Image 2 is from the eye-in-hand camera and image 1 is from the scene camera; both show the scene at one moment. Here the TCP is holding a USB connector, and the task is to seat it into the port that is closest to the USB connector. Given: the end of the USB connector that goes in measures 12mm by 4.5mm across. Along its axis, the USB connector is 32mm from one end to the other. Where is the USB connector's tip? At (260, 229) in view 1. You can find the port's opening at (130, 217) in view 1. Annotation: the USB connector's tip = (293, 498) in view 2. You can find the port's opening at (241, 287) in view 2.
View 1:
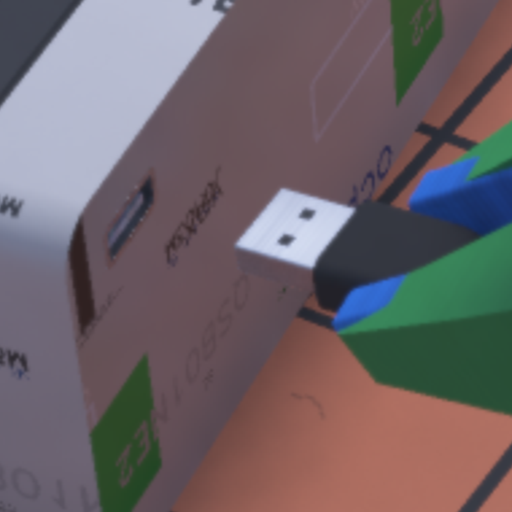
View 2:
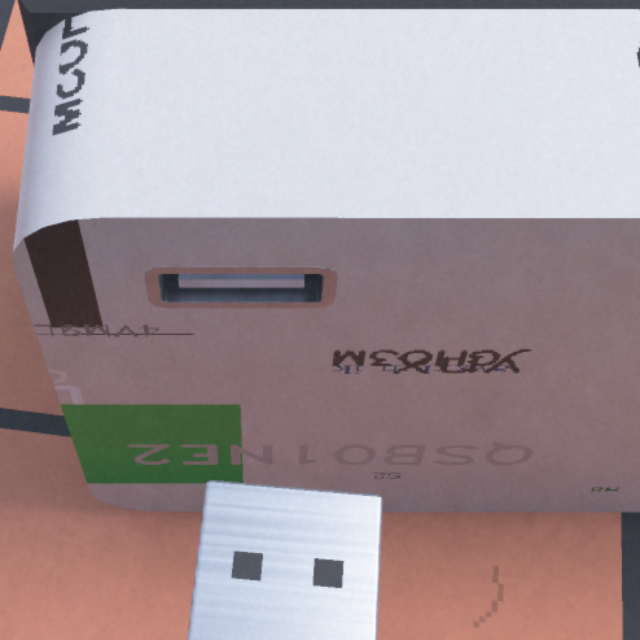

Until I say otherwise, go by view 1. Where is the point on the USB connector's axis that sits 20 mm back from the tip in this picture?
(398, 269)

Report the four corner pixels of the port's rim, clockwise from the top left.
(150, 173), (154, 200), (110, 262), (106, 235)

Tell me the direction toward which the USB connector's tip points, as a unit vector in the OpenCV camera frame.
[-0.92, -0.26, 0.30]

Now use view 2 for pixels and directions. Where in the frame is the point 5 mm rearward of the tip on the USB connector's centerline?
(287, 570)

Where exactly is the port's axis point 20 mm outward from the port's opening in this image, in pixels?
(238, 555)

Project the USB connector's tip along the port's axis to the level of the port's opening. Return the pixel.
(291, 286)

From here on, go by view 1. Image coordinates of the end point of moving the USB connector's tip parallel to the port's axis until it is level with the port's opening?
(143, 197)

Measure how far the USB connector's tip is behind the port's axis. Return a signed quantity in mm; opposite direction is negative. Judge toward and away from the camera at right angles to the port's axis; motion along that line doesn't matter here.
2.4

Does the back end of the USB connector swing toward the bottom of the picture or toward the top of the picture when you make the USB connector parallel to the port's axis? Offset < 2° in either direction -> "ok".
ok

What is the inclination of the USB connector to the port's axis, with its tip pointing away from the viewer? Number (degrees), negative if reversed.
7

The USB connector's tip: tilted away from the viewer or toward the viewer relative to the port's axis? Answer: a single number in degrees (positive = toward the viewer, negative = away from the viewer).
-7
